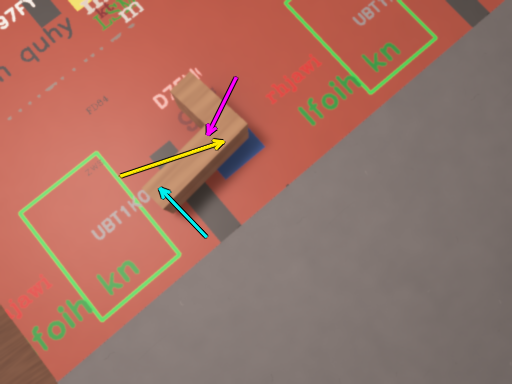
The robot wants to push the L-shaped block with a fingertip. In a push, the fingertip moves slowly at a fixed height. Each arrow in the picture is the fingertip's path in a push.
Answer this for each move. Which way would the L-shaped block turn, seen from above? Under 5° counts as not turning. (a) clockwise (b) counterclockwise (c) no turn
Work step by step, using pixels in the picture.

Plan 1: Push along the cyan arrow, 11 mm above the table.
Center of mass: (199, 144)
Path: (205, 236) to (160, 189)
Looking along the push, its line passes 38 mm left of the center of mass.
Pushing on the left turns it clockwise.
Answer: a
